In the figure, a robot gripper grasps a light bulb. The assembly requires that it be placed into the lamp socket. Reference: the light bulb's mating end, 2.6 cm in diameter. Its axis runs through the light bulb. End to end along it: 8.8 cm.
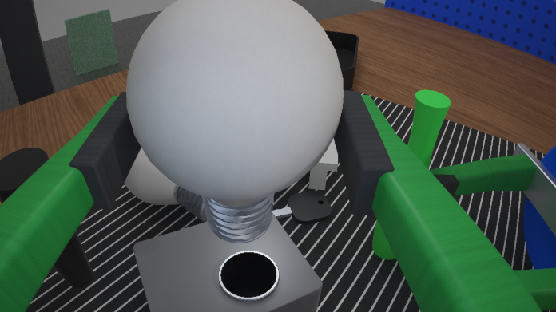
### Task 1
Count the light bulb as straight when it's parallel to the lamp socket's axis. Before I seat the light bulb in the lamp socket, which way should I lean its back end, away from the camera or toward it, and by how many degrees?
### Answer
Away from the camera, by 9 degrees.

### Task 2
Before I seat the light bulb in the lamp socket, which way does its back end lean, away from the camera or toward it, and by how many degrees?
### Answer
Toward the camera, by 9 degrees.

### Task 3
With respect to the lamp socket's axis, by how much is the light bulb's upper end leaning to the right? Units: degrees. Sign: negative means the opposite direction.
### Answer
+1

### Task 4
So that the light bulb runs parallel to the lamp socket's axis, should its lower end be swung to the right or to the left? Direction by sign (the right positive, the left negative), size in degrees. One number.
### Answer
+1

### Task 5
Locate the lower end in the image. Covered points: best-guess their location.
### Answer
(239, 216)

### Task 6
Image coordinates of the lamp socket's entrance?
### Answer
(248, 273)

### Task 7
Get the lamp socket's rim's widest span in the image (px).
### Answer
56 px

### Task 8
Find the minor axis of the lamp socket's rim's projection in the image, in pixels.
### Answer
46 px

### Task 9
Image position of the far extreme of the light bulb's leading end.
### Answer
(237, 192)

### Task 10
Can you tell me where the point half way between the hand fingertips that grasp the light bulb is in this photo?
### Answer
(237, 111)

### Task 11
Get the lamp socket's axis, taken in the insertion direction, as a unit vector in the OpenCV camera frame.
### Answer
[0.00, 0.86, 0.51]

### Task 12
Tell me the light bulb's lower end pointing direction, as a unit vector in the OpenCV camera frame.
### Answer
[-0.04, 0.77, 0.64]

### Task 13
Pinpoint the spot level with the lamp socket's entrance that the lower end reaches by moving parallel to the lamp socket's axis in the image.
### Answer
(245, 273)
